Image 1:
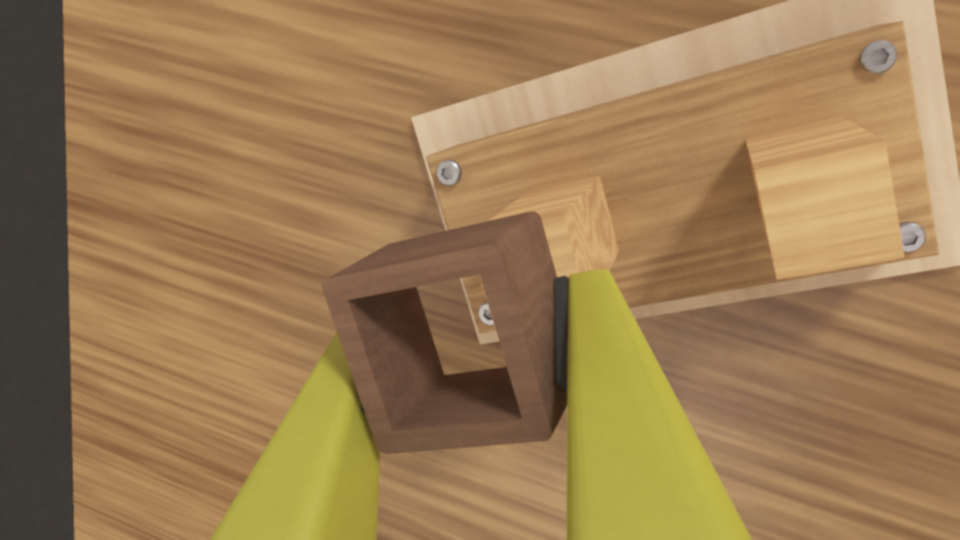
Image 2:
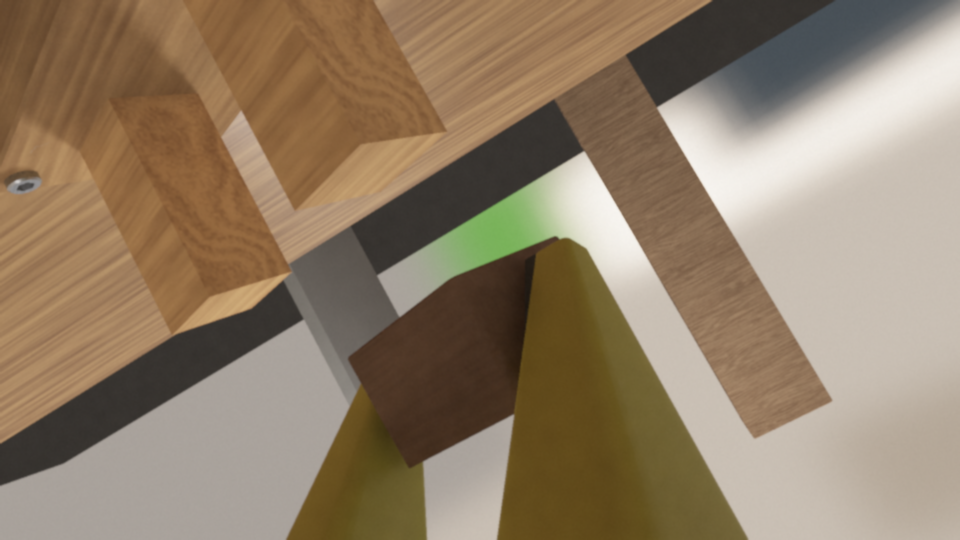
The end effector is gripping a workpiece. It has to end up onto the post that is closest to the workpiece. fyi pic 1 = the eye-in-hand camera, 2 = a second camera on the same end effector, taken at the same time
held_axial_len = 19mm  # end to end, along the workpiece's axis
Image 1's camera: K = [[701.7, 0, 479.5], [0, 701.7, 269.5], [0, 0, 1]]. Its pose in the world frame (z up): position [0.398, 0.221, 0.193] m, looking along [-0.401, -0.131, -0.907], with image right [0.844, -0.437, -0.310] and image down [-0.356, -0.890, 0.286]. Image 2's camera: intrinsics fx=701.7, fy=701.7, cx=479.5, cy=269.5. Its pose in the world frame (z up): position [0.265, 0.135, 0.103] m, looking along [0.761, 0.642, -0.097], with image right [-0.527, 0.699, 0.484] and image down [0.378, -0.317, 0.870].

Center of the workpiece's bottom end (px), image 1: (481, 309)
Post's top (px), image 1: (527, 273)
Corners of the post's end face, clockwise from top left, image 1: (467, 236), (562, 214), (588, 312), (494, 328)
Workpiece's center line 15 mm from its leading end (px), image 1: (444, 346)
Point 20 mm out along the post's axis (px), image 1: (496, 309)
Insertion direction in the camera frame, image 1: [0.31, -0.29, 0.91]
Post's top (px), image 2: (372, 170)
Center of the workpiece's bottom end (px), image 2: (453, 295)
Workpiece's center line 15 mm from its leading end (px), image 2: (503, 380)
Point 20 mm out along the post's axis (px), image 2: (432, 282)
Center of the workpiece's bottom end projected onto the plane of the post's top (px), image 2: (382, 165)
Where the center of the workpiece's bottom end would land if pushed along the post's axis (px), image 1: (519, 267)
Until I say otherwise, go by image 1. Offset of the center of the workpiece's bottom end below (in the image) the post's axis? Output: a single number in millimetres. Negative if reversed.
-1
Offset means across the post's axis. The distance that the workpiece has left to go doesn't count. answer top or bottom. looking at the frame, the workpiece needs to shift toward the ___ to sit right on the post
bottom
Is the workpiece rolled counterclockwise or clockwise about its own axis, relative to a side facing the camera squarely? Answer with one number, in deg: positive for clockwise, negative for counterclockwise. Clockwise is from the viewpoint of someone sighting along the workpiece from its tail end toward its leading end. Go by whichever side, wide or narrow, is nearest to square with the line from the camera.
+32
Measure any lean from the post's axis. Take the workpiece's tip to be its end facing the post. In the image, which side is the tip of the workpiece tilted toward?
Right
